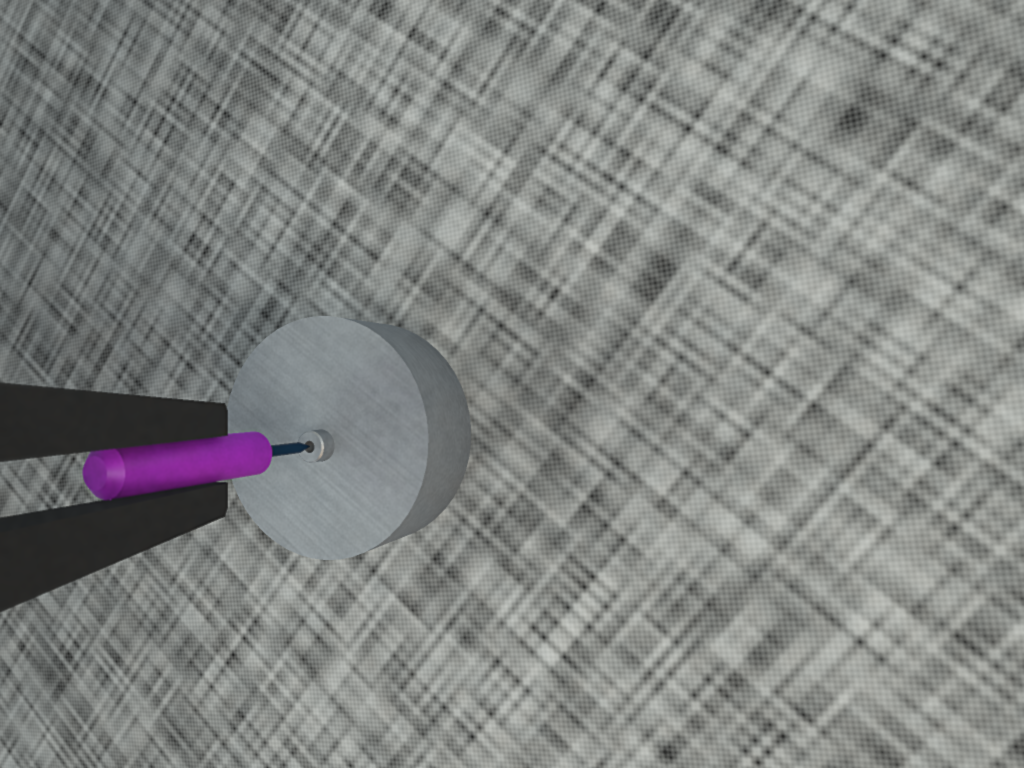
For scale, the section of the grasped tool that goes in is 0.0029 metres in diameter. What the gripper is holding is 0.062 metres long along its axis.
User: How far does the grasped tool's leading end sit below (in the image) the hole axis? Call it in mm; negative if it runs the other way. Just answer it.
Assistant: 0
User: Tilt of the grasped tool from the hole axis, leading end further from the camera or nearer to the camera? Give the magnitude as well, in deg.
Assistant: 0 degrees
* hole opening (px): [309, 446]
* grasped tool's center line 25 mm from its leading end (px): [240, 454]
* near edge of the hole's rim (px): [314, 446]
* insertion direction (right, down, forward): [0.36, 0.00, 0.93]
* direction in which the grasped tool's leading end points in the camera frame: [0.36, 0.00, 0.93]
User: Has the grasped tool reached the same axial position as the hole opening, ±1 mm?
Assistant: yes
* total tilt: 0 degrees
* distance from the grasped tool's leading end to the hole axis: 0 mm
